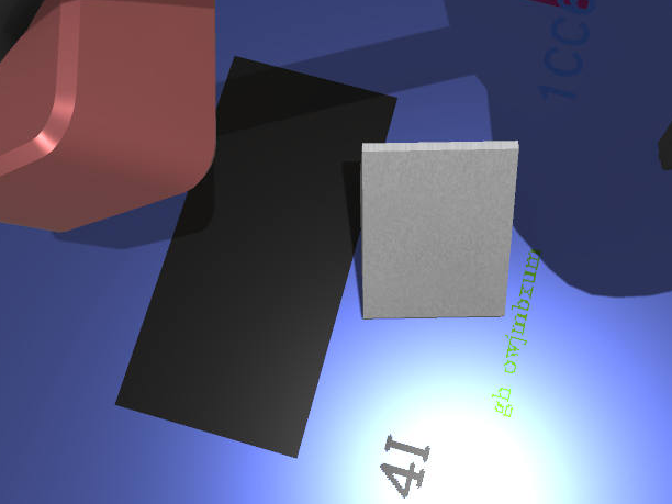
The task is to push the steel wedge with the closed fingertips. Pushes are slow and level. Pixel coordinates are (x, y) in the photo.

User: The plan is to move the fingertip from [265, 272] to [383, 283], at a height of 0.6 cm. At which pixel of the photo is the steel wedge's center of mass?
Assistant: [433, 218]

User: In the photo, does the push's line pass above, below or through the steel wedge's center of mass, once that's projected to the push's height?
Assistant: Below it

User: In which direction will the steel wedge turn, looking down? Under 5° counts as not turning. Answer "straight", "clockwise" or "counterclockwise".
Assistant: counterclockwise
